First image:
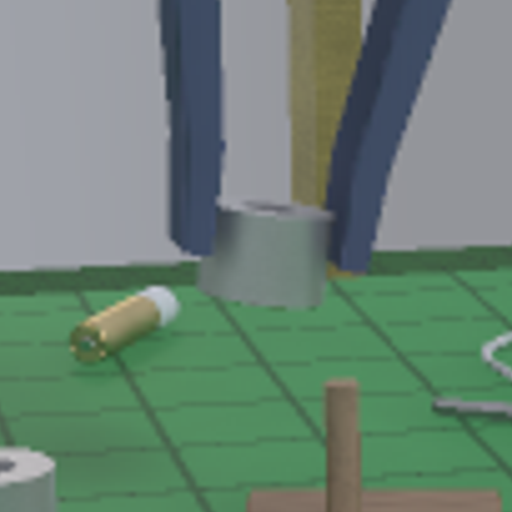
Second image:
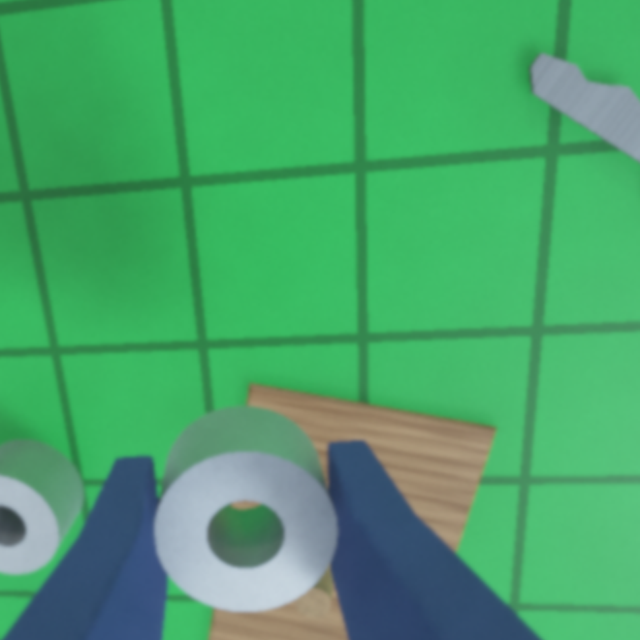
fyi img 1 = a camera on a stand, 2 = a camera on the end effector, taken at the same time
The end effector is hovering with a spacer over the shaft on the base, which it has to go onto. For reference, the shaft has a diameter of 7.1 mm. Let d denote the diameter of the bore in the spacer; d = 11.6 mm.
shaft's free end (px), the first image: (341, 382)
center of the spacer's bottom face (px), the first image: (260, 296)
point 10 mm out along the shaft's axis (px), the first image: (340, 334)
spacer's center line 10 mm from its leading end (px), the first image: (265, 248)
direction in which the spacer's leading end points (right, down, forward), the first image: [-0.13, 0.95, 0.30]
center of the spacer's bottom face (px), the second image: (242, 478)
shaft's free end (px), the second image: (313, 603)
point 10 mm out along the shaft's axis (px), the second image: (311, 637)
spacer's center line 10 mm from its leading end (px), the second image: (244, 506)
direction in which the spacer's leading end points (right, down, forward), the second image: [0.02, -0.36, 0.93]
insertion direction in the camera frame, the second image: [0.17, -0.41, 0.90]
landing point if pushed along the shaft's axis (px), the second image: (249, 450)
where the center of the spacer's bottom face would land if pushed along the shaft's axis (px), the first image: (261, 345)
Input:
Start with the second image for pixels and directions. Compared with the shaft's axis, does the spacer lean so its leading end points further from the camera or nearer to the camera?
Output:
further
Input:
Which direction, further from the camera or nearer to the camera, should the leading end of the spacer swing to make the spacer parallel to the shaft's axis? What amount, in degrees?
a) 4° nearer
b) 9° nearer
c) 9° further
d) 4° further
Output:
a
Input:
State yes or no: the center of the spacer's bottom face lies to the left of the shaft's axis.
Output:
yes
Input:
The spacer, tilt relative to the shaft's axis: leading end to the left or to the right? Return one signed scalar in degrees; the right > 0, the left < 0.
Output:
-8
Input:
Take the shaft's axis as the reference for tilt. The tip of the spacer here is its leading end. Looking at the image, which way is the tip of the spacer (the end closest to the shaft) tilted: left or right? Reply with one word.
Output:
left
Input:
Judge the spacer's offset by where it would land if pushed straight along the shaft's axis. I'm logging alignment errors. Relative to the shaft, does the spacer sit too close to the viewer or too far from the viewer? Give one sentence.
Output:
It sits too close to the viewer.
